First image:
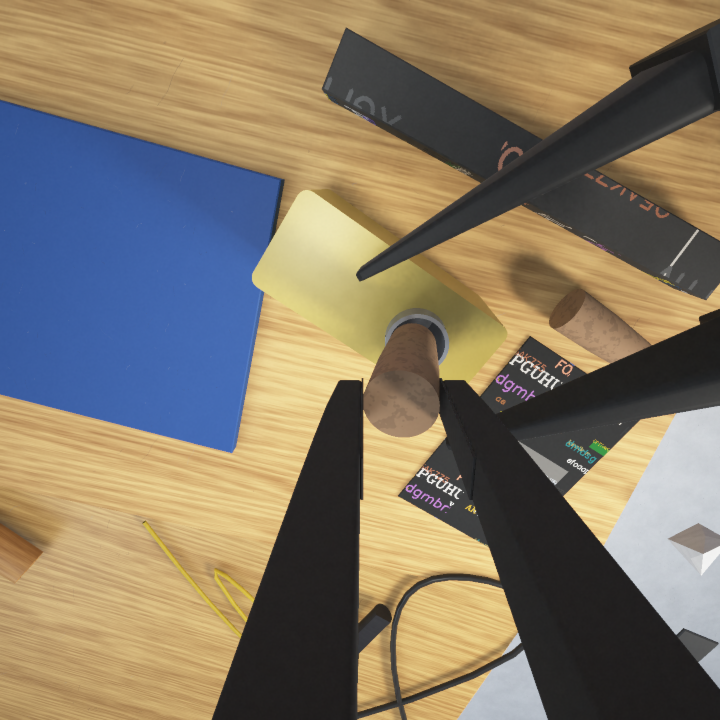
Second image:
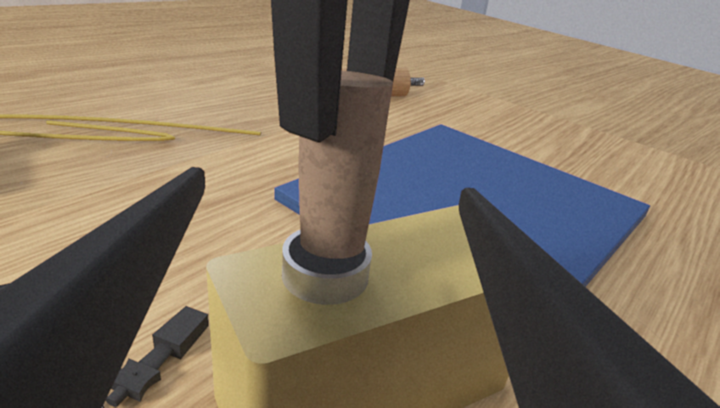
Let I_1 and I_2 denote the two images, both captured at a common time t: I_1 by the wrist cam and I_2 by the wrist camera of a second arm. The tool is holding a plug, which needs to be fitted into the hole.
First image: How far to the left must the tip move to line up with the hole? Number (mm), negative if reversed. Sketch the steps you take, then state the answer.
Tip at [412, 345], hole at [416, 345]
Gap along the axis ≈ 1.6 mm
Pushed straight in, it lands at [412, 343]
Its miss has a component of 4.3 px to the left
Scale that way ≈ 2.68 px/mm
Offset = 4.3 / 2.68 = 1.6 mm
Final answer: -1.6
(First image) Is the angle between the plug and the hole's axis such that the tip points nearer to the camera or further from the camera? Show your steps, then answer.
If it were straight, the plug would be seen about 20° from end-on
It's seen about 23° from end-on
Its back end leans 23 - 20 = 3° further from the camera, so its tip points nearer to the camera
Final answer: nearer
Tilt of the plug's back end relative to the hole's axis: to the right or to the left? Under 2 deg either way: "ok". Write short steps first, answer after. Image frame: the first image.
Tip at [412, 345]
30 mm back along its center line: [405, 382]
If it were straight, that would be at [417, 377]
The difference has a component of 12.5 px to the left
At about 3.23 px/mm, that's 12.5 / 3.23 = 3.9 mm
Its back end leans asin(3.9 / 30) = 7° that way, so its tip points to the right
Final answer: left
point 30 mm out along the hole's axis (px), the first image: [422, 376]
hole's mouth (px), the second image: [327, 250]
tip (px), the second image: [332, 242]
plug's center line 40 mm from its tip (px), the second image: [345, 94]
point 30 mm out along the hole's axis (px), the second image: [336, 148]
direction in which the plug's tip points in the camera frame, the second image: [-0.10, 0.92, 0.38]
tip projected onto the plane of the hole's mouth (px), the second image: [332, 247]
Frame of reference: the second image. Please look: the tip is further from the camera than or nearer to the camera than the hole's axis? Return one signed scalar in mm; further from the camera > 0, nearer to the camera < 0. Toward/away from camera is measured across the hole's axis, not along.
+1.3
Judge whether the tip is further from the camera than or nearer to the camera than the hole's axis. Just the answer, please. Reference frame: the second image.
further
